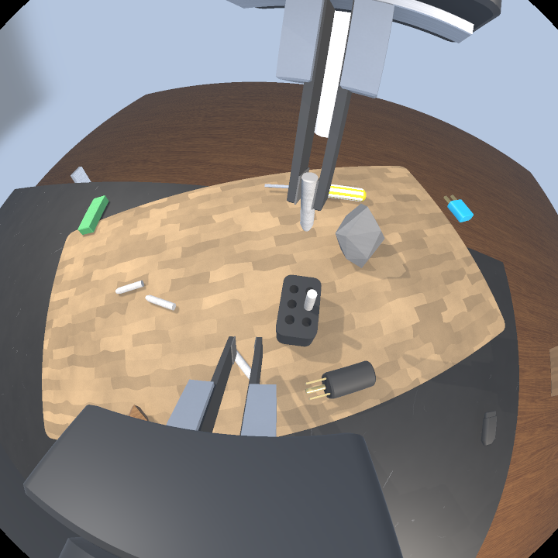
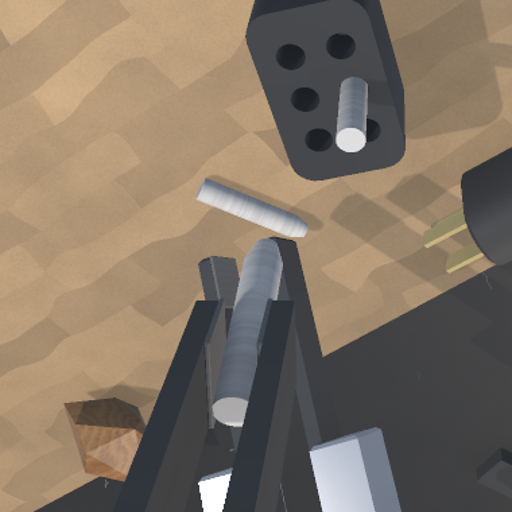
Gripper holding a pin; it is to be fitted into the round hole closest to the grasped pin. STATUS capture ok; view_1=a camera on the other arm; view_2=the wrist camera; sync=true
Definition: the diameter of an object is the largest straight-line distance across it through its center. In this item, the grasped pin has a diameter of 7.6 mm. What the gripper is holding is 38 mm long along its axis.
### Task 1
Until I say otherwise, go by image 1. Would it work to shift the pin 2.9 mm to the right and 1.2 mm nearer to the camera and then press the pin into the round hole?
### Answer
No. That move goes the wrong way. Swing the pin's tail end 2.4° to the right and 2.9° further from the camera, pivoting on its tip. Move the pin 2.9 mm to the left and 1.2 mm nearer to the camera. Then push it straight in.
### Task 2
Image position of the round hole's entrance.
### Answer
(294, 289)
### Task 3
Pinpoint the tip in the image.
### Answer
(306, 228)
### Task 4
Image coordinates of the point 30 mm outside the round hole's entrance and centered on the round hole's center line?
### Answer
(296, 271)
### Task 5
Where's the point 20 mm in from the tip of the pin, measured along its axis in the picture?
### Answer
(308, 204)
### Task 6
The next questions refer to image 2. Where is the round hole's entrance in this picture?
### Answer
(290, 57)
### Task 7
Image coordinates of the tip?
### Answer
(266, 246)
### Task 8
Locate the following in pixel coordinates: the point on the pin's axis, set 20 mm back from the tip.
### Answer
(251, 325)
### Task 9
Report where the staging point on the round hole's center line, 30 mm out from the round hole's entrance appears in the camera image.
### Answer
(279, 118)
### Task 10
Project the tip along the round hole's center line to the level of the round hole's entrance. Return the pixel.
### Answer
(299, 51)
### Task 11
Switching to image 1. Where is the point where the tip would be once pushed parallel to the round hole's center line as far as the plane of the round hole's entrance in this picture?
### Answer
(297, 288)
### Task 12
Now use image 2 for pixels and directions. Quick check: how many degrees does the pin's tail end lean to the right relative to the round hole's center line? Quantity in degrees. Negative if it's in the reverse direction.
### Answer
-0.9
